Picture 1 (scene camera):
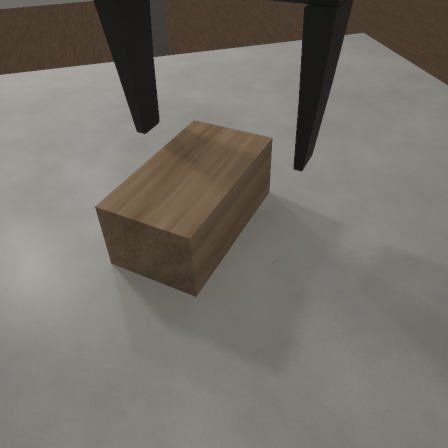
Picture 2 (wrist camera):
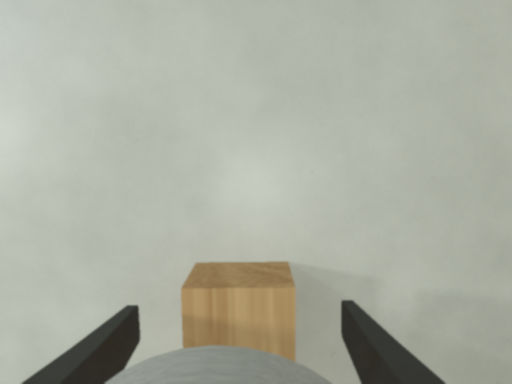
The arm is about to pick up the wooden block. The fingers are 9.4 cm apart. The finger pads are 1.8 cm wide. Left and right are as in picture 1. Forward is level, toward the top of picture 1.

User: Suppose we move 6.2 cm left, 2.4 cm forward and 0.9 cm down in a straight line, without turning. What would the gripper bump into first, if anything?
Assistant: The wooden block
